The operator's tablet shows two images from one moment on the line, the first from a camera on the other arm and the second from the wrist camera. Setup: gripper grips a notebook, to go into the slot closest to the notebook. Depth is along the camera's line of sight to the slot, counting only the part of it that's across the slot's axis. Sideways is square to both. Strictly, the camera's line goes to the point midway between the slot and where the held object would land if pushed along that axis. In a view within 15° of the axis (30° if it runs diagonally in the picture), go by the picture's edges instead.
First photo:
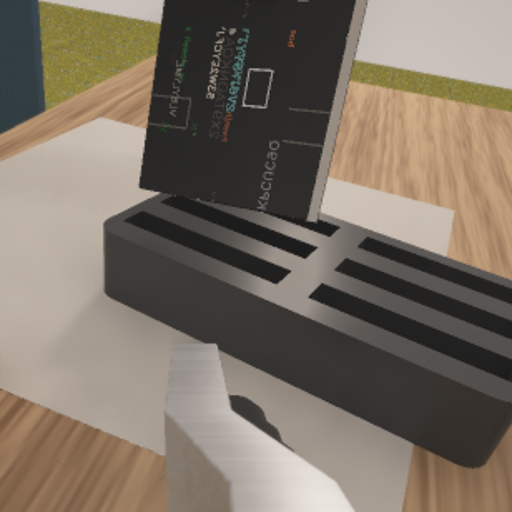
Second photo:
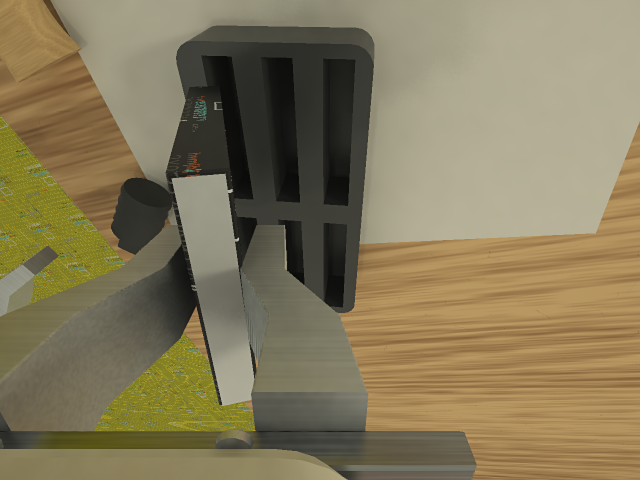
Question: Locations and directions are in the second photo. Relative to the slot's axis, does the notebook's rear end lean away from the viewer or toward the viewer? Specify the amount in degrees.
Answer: Toward, 21 degrees
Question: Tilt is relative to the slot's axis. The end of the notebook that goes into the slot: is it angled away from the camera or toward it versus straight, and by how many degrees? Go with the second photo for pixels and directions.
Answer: Away from the camera, 21°
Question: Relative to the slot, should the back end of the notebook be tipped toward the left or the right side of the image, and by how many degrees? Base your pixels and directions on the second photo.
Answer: Toward the left side, 11 degrees
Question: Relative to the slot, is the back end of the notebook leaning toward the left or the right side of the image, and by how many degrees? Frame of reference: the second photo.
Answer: Toward the right side, 11 degrees
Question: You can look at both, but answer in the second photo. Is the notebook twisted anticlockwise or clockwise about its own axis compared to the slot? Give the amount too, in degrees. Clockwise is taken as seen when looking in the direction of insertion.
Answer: Clockwise, 1 degree
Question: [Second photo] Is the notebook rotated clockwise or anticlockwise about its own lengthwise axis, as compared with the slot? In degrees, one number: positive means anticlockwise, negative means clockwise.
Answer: -1
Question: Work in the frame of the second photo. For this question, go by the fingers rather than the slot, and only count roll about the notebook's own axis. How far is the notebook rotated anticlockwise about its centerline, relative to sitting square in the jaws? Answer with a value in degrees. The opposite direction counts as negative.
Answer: 0
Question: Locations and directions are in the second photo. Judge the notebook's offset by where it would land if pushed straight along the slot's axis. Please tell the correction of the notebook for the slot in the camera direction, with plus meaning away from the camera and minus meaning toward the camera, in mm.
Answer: -6 mm
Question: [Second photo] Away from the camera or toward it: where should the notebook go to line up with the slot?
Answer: Toward it
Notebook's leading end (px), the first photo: [223, 204]
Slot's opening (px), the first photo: [204, 244]
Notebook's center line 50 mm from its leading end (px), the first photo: [247, 68]
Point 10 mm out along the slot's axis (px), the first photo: [207, 223]
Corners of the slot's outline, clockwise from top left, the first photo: [123, 220], [142, 210], [292, 270], [276, 284]
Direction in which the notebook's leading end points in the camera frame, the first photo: [-0.18, 0.94, 0.28]
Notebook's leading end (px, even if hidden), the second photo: [217, 169]
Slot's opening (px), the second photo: [230, 136]
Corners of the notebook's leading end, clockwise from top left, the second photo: [190, 87], [218, 86], [238, 233], [216, 236]
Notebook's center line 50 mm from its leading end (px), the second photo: [219, 215]
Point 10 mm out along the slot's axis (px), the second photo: [224, 145]
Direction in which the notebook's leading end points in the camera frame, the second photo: [-0.25, -0.51, 0.82]
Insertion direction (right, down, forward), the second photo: [0.13, -0.65, 0.75]
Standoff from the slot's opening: 21 mm
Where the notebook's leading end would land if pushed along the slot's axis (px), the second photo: [230, 149]
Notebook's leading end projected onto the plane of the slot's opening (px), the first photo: [216, 251]
